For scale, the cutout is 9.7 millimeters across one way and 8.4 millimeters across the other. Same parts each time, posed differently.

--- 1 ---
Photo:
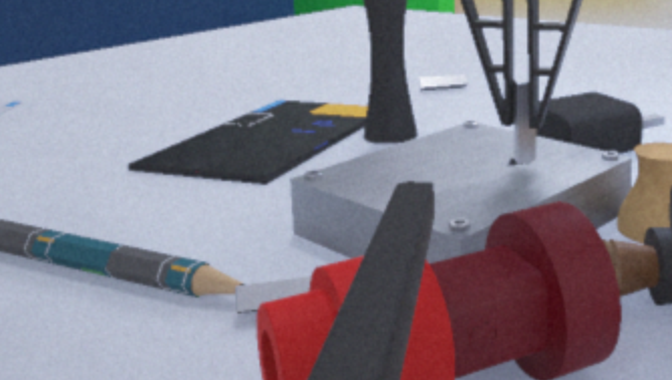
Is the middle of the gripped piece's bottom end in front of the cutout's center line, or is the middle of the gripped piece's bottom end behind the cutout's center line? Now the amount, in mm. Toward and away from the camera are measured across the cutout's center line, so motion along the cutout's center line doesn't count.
In front, 7.6 mm
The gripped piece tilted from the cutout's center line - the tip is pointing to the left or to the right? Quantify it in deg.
0°
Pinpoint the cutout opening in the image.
(516, 162)
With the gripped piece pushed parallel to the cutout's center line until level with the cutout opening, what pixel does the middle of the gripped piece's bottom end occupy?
(522, 169)
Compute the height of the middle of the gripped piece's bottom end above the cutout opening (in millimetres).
2.7 mm

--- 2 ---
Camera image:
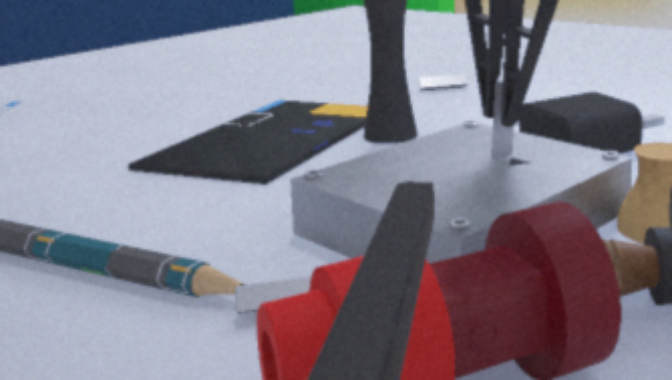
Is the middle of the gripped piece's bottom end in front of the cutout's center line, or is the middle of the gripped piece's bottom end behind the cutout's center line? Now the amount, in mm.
Behind, 5.1 mm
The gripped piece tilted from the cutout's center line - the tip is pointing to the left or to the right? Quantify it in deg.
Left, 4°
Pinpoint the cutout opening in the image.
(516, 162)
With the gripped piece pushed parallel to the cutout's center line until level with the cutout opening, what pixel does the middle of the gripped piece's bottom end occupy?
(499, 157)
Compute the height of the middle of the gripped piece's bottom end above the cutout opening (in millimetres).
1.1 mm

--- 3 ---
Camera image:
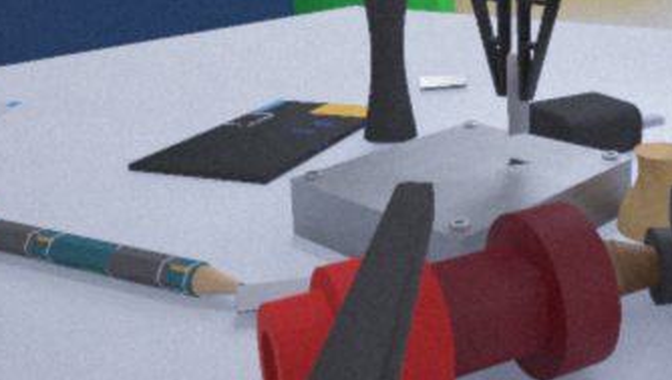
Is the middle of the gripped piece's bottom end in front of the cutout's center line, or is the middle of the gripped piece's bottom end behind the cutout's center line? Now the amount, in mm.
0.0 mm
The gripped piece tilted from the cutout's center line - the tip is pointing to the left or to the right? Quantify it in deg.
0°
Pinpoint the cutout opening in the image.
(516, 162)
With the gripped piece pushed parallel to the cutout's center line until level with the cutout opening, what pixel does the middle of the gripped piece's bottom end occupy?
(516, 162)
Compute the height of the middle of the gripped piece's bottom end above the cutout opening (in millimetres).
10.7 mm

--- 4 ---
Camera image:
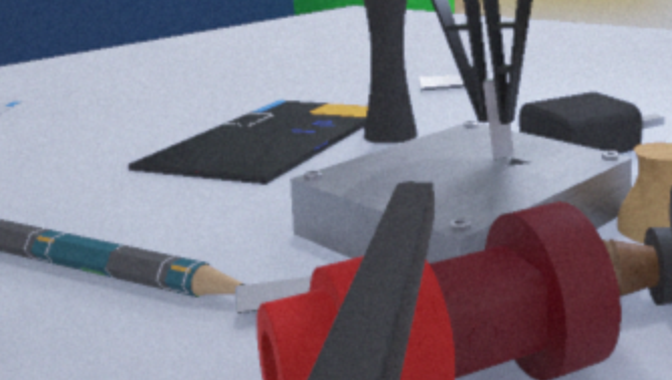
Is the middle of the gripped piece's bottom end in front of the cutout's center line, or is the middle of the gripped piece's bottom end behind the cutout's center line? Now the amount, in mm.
Behind, 4.7 mm
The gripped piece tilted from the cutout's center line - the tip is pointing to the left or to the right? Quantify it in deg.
Right, 6°
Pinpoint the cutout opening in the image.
(516, 162)
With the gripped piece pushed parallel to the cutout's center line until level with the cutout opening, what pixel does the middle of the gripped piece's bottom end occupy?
(501, 158)
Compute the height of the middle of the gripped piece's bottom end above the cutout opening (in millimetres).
0.5 mm

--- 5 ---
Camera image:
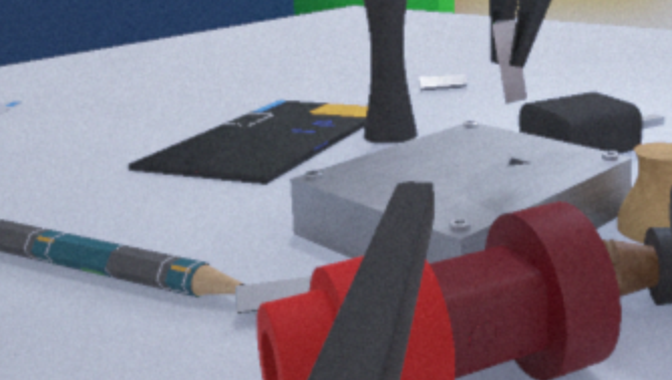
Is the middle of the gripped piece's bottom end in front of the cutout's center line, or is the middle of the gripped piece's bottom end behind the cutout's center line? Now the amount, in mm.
In front, 1.5 mm
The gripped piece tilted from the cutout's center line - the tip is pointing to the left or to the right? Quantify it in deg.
Right, 8°
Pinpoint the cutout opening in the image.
(516, 162)
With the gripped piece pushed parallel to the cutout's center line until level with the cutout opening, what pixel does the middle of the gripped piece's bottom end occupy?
(515, 163)
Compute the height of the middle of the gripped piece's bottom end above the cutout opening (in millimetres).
22.8 mm

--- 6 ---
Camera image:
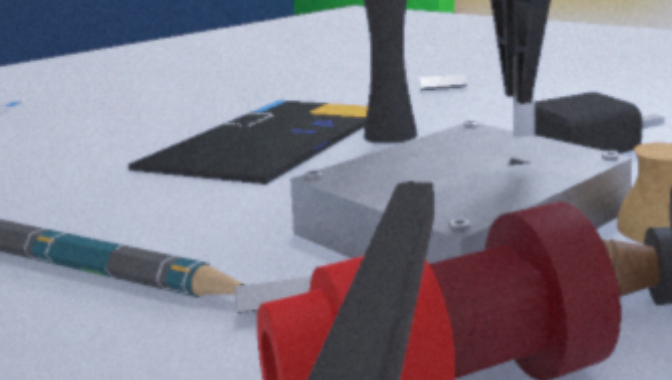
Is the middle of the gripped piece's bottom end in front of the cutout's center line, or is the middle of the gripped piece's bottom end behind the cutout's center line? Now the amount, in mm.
In front, 1.8 mm
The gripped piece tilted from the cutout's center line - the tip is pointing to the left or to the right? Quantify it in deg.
Left, 1°
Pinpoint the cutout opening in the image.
(516, 162)
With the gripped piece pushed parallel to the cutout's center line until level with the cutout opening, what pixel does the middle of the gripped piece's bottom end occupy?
(521, 163)
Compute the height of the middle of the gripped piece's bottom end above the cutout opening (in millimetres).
10.4 mm

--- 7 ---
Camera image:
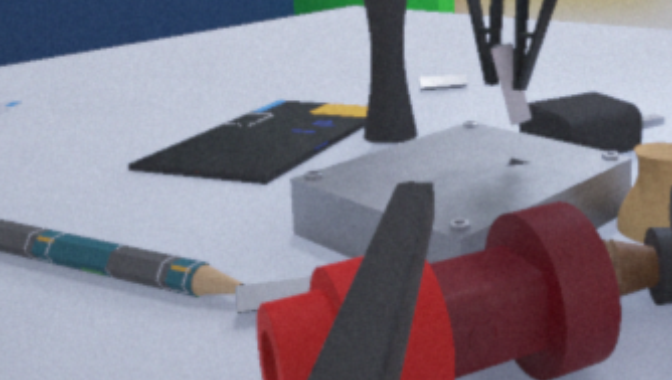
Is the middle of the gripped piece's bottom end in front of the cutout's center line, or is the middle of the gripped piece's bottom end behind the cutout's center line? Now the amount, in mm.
Behind, 3.8 mm
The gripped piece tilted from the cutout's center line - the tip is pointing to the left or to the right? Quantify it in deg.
Right, 13°
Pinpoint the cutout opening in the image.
(516, 162)
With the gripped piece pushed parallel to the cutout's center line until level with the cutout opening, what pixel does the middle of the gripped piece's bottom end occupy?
(519, 158)
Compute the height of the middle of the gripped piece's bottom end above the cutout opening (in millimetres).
13.6 mm

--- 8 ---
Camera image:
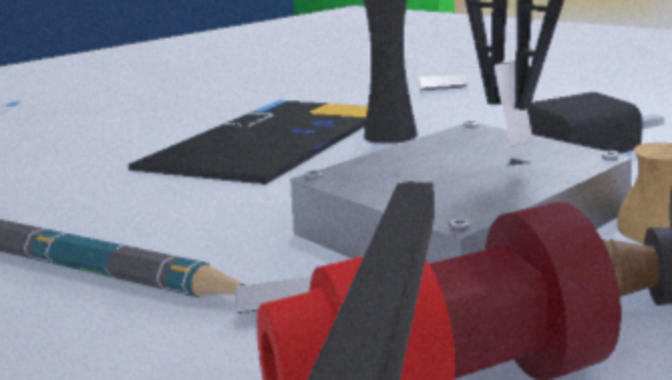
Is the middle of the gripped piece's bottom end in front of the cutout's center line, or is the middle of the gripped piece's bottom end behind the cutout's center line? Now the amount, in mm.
In front, 6.4 mm
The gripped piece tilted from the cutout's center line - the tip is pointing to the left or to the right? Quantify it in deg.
Right, 11°
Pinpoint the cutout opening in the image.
(516, 162)
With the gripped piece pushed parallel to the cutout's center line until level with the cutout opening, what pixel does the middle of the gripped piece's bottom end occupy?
(520, 168)
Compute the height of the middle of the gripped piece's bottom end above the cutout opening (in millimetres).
8.8 mm
